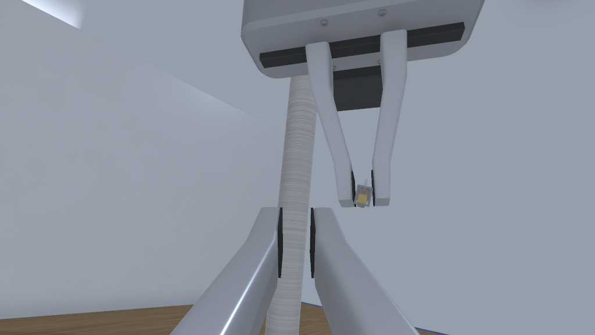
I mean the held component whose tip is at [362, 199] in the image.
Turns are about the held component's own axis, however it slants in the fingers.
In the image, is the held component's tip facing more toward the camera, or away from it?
toward

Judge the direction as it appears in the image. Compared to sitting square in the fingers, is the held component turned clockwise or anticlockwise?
clockwise

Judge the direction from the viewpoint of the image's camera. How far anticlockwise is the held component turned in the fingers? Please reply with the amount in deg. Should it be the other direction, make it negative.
-15

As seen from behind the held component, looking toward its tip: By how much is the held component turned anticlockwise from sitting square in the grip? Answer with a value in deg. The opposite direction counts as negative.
15

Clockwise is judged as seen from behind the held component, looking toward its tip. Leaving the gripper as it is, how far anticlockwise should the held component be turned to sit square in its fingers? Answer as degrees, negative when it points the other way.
-15
